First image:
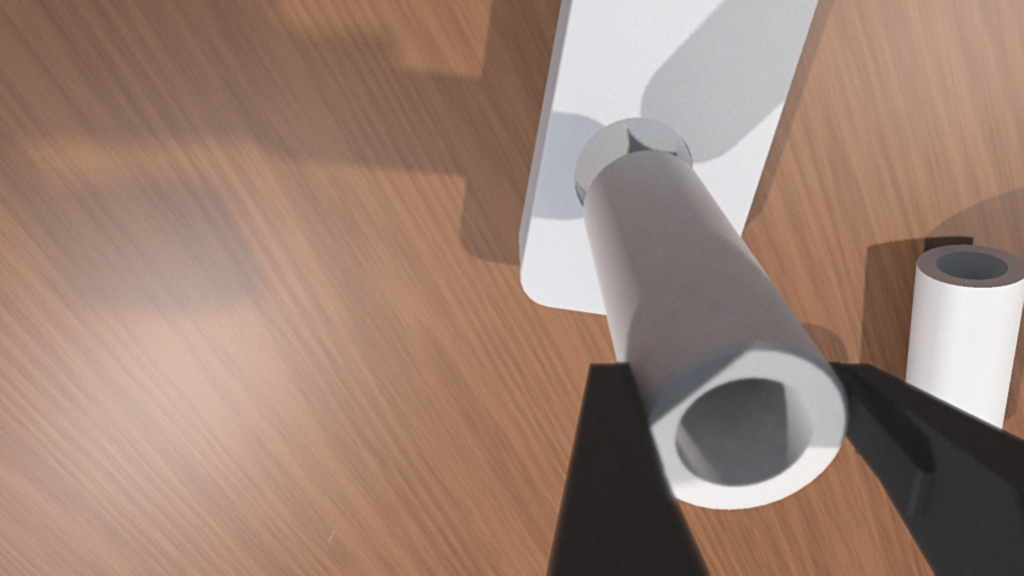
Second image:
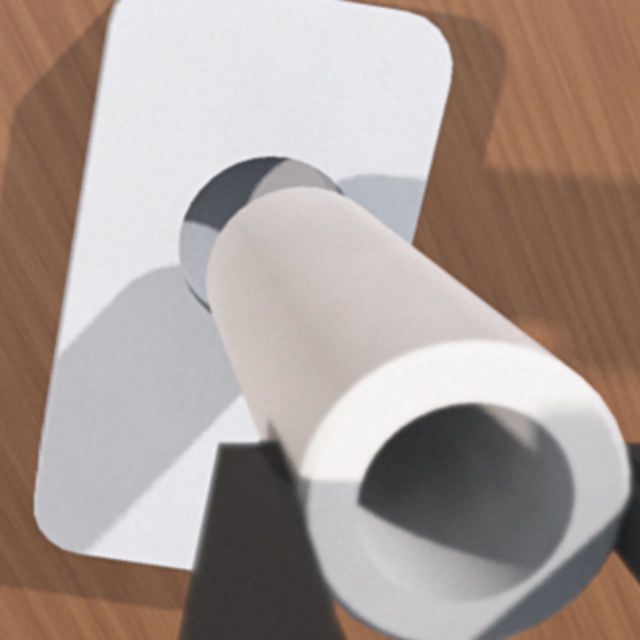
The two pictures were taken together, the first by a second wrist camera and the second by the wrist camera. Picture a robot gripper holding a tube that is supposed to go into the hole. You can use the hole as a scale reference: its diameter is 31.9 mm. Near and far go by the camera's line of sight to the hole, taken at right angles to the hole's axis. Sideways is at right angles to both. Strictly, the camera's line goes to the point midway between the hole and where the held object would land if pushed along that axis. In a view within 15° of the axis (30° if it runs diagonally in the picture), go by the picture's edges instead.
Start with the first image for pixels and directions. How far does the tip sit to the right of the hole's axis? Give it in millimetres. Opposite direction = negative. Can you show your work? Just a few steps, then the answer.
Tip at (644, 209), hole at (633, 176)
Gap along the axis ≈ 24.8 mm
Pushed straight in, it lands at (629, 176)
Its miss has a component of 4.1 px to the left
Scale that way ≈ 3.8 px/mm
Offset = 4.1 / 3.8 = 1.1 mm
Final answer: -1.1

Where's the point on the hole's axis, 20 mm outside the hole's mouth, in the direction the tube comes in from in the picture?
(645, 202)

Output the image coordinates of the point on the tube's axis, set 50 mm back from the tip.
(689, 312)

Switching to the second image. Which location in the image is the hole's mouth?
(268, 245)

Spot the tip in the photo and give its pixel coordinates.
(299, 279)

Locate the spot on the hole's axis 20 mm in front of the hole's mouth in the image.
(286, 272)

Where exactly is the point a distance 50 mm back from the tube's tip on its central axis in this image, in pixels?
(373, 379)

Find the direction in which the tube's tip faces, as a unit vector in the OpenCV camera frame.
[0.00, -0.26, 0.96]

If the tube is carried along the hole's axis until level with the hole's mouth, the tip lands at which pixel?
(275, 245)
